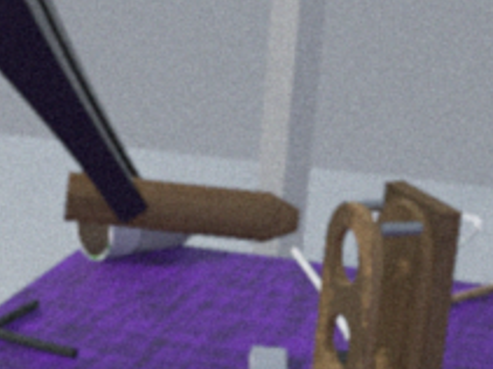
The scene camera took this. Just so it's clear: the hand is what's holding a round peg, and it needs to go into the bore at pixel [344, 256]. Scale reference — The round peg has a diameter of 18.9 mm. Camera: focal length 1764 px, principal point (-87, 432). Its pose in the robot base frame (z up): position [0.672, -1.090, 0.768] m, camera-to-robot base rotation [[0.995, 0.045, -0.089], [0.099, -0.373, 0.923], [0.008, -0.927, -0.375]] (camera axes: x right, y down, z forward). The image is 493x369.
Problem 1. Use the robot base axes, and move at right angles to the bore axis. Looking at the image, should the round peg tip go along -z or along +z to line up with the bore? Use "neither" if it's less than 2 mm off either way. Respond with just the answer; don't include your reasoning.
-z
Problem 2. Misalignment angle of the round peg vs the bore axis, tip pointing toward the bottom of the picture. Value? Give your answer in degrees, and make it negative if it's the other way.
8.8
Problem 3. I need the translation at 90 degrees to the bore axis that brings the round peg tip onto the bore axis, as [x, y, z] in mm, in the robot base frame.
[-0.1, 0.4, -14.6]
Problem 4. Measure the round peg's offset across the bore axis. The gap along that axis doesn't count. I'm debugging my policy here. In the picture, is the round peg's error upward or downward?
Upward
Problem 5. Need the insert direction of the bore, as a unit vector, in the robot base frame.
[0.96, 0.28, 0.00]
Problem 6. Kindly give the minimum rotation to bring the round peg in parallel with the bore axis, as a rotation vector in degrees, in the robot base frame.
[1, -3, 19]
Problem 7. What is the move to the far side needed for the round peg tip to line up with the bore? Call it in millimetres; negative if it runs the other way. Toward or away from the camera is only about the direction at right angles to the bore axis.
4.6
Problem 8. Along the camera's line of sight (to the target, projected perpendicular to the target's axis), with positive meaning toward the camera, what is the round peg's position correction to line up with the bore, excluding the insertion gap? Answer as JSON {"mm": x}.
{"mm": -4.6}
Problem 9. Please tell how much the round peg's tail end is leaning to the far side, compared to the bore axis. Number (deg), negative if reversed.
17.4
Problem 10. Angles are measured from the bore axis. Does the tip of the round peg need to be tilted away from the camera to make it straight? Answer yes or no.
yes
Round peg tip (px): (298, 220)
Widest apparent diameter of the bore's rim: 56 px
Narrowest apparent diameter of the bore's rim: 23 px
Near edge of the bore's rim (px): (356, 256)
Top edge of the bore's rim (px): (344, 228)
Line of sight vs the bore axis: 66.2°
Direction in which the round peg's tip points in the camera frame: [0.99, 0.12, -0.11]
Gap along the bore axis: 20.0 mm
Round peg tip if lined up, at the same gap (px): (294, 258)
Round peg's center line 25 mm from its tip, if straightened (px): (233, 223)
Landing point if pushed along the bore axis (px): (349, 218)
